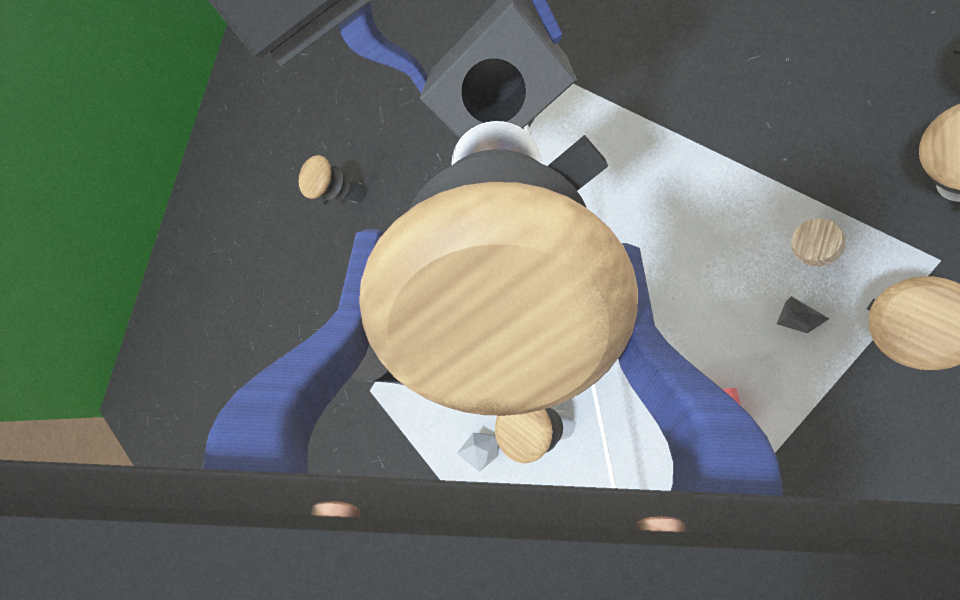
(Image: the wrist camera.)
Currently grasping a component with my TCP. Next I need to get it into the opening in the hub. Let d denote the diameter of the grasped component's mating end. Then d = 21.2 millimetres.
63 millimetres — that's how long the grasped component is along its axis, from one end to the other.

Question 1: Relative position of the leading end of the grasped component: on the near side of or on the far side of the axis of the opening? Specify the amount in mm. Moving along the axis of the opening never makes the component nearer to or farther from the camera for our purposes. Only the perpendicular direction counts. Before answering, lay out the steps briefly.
Tip at (496, 163), opening at (493, 92)
Gap along the axis ≈ 65.4 mm
Pushed straight in, it lands at (495, 83)
Its miss has a component of 8.9 px to the near side
Scale that way ≈ 3.07 px/mm
Offset = 8.9 / 3.07 = 2.9 mm
Answer: near side, 2.9 mm

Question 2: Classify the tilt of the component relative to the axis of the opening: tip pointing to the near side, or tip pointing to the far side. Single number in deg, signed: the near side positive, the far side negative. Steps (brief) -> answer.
If it were straight, the component would be seen about 23° from end-on
It's seen about 23° from end-on
Its tail end leans 23 - 23 = 0°
Answer: 0

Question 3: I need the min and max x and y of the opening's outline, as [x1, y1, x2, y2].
[461, 58, 525, 124]

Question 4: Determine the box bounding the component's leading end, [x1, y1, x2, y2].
[454, 122, 538, 202]

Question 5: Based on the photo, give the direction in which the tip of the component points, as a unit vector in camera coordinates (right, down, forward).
[0.02, -0.59, 0.80]

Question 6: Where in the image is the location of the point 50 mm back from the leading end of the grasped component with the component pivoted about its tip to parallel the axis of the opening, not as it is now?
(497, 289)
